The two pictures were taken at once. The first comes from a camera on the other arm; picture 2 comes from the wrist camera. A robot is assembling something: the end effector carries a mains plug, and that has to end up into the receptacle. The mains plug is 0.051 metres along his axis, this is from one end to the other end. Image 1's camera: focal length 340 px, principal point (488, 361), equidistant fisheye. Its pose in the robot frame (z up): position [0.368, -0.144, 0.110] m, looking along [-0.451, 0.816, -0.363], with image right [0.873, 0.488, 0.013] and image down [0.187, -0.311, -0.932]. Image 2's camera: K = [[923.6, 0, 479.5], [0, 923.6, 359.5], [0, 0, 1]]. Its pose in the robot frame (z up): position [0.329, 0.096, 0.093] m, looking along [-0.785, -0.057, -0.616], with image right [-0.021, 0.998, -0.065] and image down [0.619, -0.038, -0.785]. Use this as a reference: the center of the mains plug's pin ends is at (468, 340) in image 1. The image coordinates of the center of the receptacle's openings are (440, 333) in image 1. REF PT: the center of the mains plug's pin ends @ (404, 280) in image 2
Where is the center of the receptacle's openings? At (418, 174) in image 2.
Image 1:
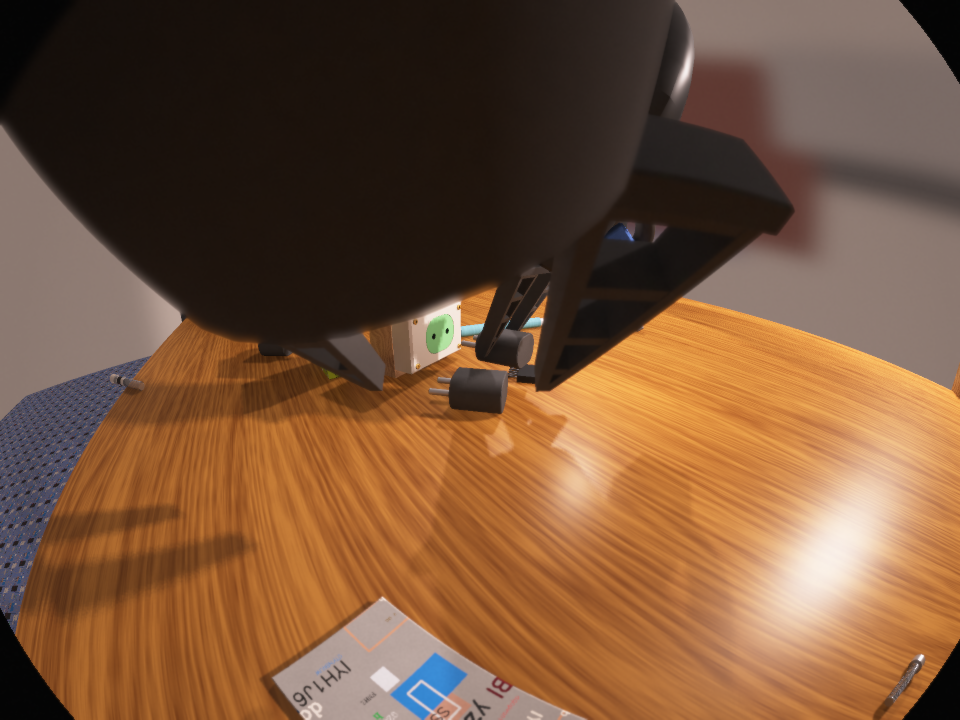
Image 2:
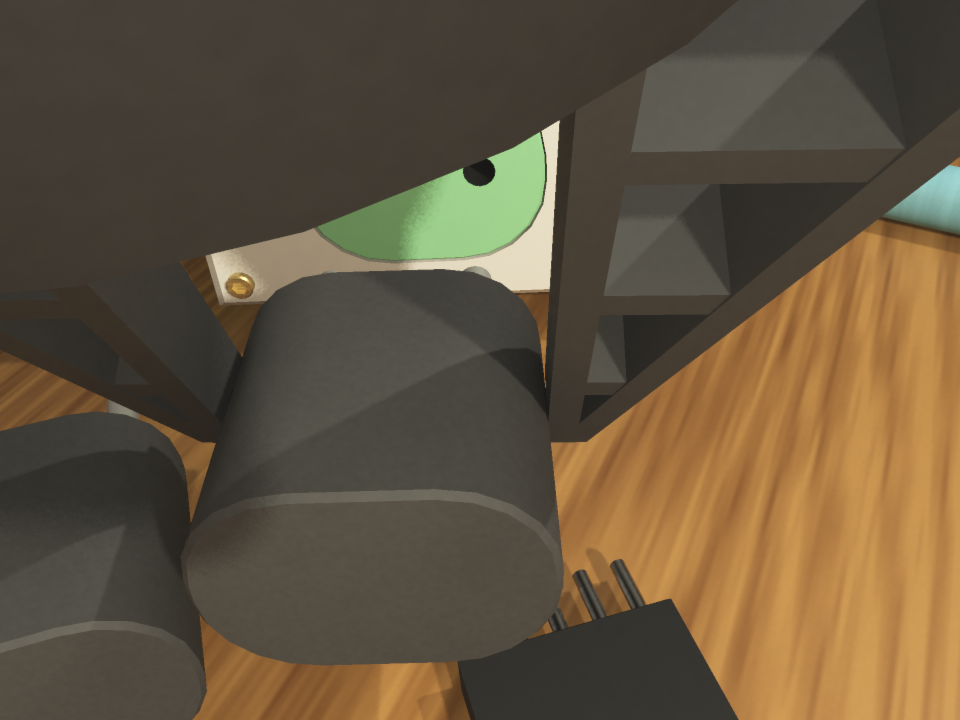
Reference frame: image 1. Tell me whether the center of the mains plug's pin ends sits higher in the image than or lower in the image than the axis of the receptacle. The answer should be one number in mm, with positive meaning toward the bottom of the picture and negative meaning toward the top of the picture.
1
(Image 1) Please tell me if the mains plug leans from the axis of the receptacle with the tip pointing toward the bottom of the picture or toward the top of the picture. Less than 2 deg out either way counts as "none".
none
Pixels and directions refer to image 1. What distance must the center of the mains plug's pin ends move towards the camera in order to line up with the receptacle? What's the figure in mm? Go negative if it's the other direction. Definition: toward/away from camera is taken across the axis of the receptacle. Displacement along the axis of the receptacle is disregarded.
0
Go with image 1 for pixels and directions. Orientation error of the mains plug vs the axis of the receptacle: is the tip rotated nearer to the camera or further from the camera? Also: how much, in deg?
2 deg nearer
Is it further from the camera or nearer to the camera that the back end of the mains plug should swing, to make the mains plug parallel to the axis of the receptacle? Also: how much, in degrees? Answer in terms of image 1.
2 deg nearer
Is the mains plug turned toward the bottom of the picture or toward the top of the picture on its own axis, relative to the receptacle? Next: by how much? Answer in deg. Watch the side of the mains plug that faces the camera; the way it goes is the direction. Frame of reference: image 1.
2 deg up
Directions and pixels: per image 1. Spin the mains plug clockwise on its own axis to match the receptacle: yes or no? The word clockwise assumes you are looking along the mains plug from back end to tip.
no
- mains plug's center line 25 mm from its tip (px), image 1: (495, 345)
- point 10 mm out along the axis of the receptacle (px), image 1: (450, 335)
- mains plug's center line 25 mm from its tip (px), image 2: (392, 402)
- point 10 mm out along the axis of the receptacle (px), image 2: (413, 205)
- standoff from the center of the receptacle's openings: 28 mm
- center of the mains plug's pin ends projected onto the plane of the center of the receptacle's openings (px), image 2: (419, 182)
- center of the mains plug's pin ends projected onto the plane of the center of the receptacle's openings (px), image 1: (440, 335)
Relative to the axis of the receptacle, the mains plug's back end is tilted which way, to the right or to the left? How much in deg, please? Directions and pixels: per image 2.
2 deg right
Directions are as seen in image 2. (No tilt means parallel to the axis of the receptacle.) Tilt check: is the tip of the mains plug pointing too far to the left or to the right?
left
